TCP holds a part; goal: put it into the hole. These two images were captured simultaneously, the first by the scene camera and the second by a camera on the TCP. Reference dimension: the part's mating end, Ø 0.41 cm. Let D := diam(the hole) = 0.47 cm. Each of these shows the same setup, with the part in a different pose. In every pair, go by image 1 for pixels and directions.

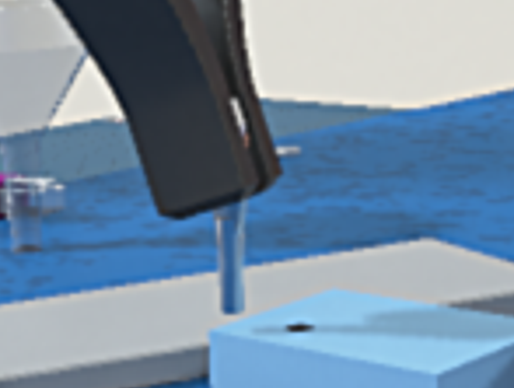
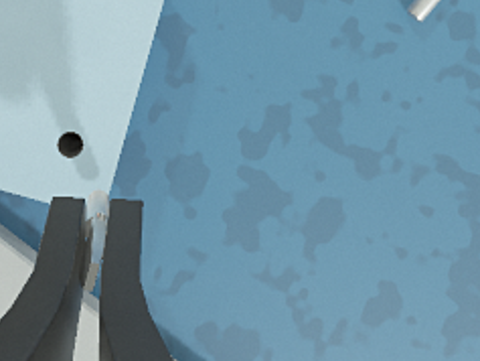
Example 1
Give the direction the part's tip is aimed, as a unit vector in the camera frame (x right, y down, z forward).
[0.08, 0.95, 0.31]

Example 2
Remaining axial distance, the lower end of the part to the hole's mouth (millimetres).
4 mm

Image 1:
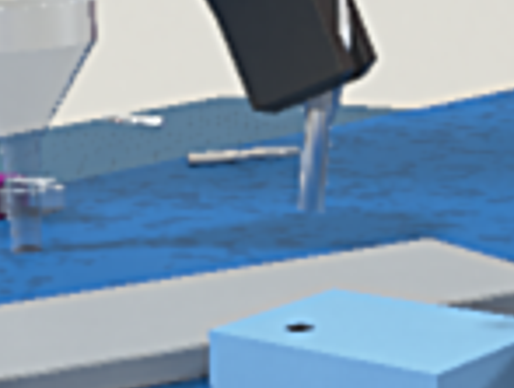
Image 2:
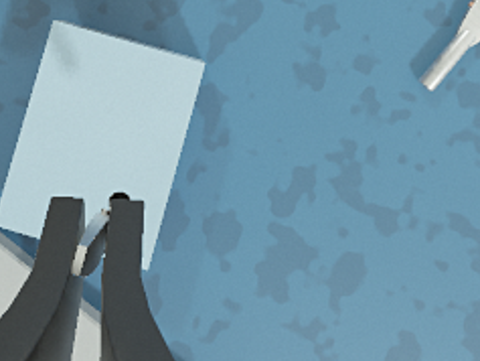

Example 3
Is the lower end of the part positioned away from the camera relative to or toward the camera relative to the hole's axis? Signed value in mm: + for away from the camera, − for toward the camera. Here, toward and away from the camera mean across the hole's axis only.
-3

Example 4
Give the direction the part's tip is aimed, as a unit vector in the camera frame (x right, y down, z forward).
[-0.05, 0.97, 0.22]

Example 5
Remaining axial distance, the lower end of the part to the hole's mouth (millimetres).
21 mm

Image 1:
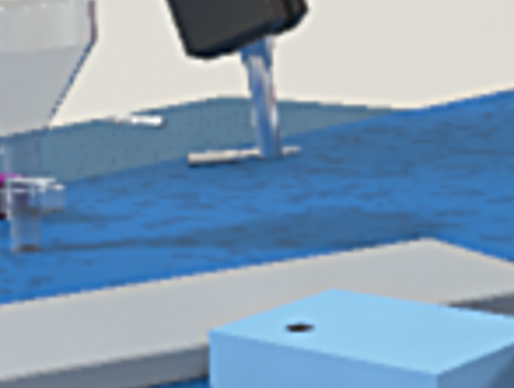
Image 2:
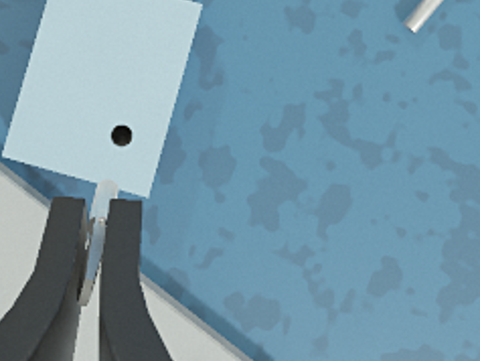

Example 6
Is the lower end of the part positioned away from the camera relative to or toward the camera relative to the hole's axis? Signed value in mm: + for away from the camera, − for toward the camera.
+3

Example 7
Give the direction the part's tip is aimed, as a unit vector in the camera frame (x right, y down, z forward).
[0.17, 0.97, 0.17]

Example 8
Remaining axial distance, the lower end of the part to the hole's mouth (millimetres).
29 mm

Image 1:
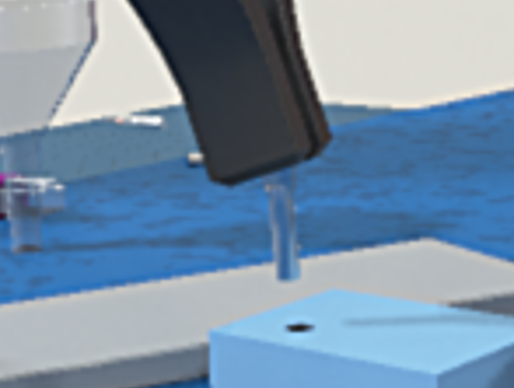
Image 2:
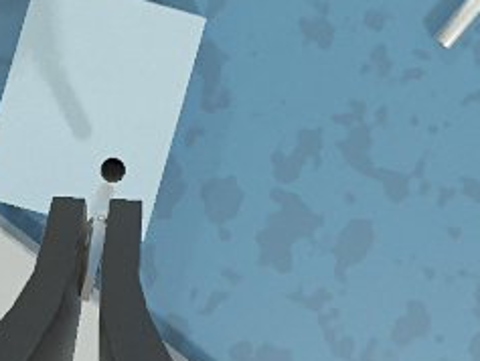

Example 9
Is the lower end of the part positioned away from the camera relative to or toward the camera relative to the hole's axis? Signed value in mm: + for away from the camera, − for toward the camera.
+2

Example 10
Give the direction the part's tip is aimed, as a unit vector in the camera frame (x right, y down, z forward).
[0.13, 0.97, 0.22]

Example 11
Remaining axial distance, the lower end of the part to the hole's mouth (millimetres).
8 mm

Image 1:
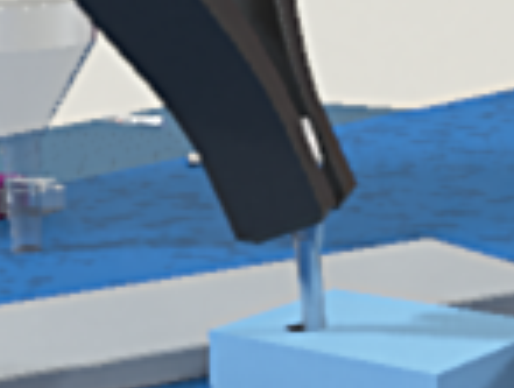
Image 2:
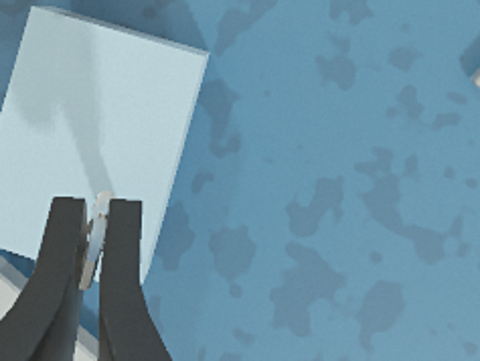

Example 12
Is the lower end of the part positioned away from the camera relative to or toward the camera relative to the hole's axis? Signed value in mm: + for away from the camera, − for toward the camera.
-1

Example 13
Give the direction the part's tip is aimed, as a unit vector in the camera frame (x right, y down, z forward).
[0.15, 0.92, 0.35]

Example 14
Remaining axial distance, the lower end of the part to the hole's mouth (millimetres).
0 mm
